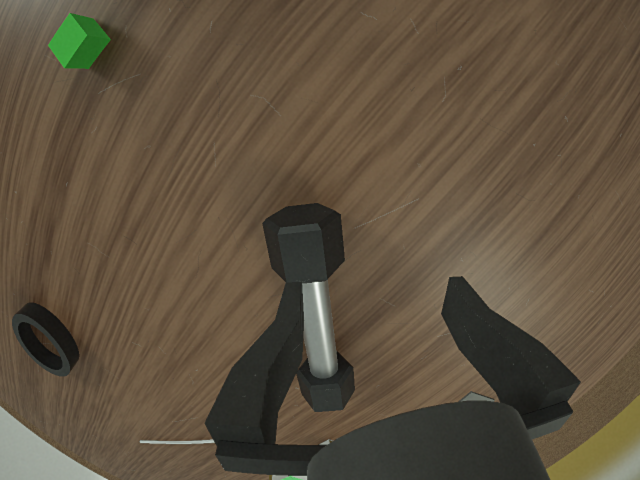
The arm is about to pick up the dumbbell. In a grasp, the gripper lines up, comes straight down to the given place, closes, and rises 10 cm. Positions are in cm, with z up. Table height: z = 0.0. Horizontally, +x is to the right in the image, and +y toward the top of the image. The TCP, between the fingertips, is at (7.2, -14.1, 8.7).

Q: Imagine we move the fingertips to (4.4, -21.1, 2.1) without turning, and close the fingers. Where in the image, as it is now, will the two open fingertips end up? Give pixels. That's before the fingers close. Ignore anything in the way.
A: (273, 324) and (363, 323)

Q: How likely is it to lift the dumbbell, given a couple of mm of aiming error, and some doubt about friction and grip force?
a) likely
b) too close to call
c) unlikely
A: b

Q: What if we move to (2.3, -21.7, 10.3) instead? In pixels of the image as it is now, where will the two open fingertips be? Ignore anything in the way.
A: (224, 416) and (342, 419)

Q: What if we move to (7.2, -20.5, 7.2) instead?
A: (307, 370) and (415, 364)

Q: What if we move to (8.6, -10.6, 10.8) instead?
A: (337, 255) and (507, 250)

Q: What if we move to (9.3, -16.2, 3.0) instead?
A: (338, 276) and (438, 272)

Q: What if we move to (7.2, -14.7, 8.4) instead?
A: (303, 310) and (440, 304)

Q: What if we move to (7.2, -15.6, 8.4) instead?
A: (304, 322) and (437, 316)

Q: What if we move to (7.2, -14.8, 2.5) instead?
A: (306, 253) and (411, 251)

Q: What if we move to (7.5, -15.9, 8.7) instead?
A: (310, 330) and (443, 323)
